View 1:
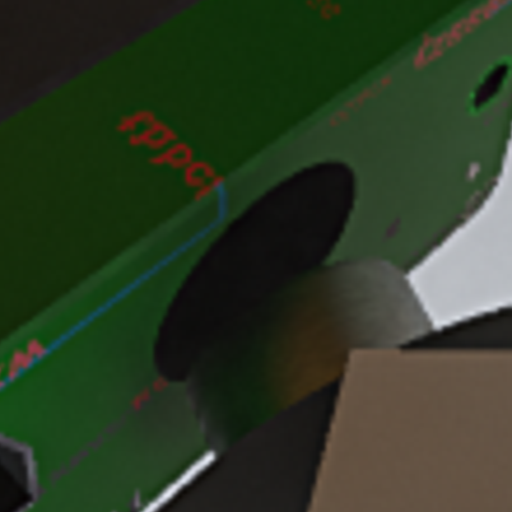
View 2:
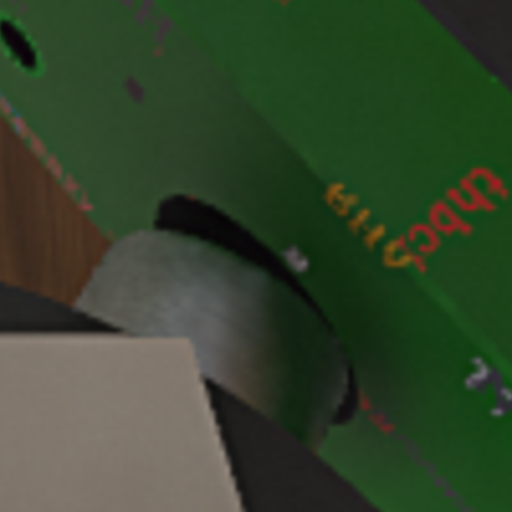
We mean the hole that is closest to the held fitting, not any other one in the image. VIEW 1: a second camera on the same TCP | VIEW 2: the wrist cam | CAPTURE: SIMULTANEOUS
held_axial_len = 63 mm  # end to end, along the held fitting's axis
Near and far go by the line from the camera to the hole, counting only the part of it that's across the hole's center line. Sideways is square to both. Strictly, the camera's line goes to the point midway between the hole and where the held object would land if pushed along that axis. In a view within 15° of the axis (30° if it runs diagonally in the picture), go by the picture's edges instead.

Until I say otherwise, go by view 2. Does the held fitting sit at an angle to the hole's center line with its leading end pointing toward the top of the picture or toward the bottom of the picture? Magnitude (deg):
Up, 18°

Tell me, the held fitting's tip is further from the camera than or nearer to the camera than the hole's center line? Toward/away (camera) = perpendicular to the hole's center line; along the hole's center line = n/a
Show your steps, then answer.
View 2: leading end at (227, 311), hole at (250, 310)
View 1: leading end at (296, 330), hole at (261, 270)
Let g be the gap along the axis, d the offset away from view 2's camera, and s the offset downward in view 2
s ≈ -1.2 mm
In view 2 it looks 1.6 mm out along the axis: 0.93 g + 0.37 d = 1.6
In view 1 it looks 6.1 mm out along the axis: 0.93 g - 0.33 d - 0.17 s = 6.1
Solving: g = 4.2 mm, d = -6.1 mm
So: Nearer

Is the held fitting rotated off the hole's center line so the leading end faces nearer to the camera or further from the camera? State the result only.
Further

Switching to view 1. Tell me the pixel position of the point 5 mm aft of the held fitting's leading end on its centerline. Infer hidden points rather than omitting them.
(319, 376)

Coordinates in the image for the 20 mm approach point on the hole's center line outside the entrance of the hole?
(421, 422)

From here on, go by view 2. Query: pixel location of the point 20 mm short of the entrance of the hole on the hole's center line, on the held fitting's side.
(83, 462)

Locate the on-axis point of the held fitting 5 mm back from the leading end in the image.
(201, 362)

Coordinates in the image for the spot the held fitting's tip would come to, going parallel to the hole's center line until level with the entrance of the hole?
(261, 281)

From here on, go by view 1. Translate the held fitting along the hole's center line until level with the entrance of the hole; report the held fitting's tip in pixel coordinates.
(266, 301)
